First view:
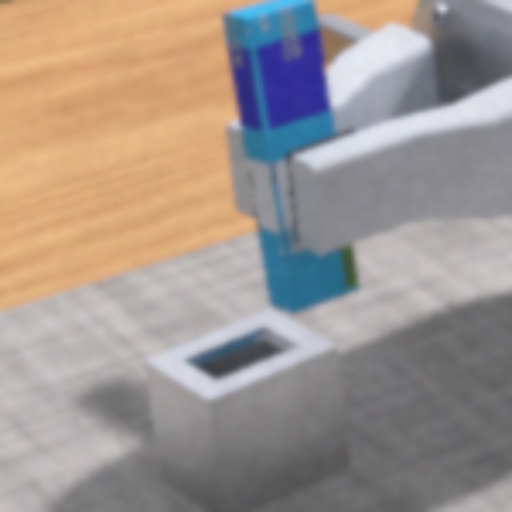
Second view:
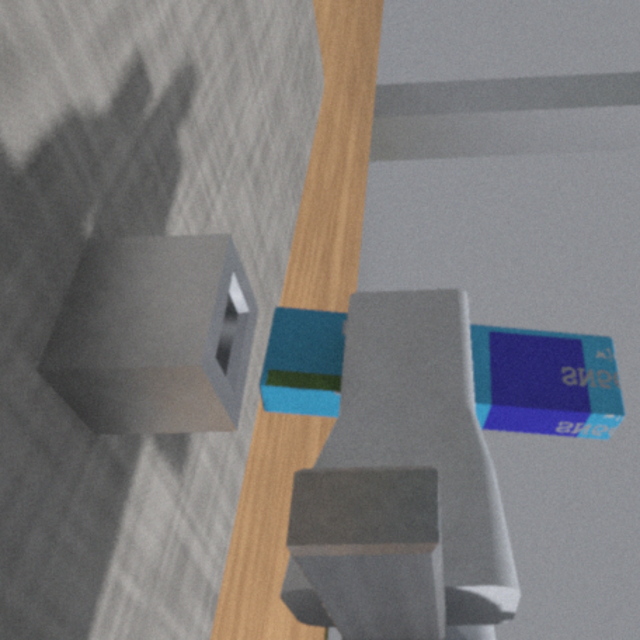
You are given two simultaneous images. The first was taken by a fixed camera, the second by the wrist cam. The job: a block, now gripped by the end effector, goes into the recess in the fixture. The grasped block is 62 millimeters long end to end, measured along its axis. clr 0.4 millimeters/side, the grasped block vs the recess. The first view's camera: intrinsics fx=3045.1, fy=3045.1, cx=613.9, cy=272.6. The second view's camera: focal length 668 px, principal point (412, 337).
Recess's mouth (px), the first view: (241, 353)
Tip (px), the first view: (315, 299)
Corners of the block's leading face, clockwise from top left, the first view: (269, 307), (336, 283), (360, 290), (293, 315)
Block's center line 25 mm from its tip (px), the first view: (296, 182)
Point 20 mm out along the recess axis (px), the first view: (230, 266)
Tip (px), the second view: (268, 358)
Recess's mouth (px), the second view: (233, 332)
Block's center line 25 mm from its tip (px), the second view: (410, 370)
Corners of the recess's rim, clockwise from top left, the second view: (234, 284), (246, 312), (233, 381), (219, 354)
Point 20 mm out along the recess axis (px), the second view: (333, 329)
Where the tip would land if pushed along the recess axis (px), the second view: (207, 360)
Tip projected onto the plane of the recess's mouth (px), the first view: (320, 346)

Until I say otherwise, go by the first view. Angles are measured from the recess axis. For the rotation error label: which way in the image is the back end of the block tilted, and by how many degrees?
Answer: Left, 3°

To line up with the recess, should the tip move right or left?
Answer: Left

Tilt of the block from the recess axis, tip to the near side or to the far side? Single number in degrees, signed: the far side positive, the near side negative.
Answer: -9

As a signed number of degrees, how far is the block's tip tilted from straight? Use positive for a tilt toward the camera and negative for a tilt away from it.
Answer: +9°

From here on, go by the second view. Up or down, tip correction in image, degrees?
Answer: Down 7°

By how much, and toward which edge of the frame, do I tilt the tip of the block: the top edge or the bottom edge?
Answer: 7° toward the bottom edge

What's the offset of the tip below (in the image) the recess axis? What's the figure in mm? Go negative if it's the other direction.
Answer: 5.0

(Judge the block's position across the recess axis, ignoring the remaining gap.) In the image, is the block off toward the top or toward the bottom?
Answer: Bottom
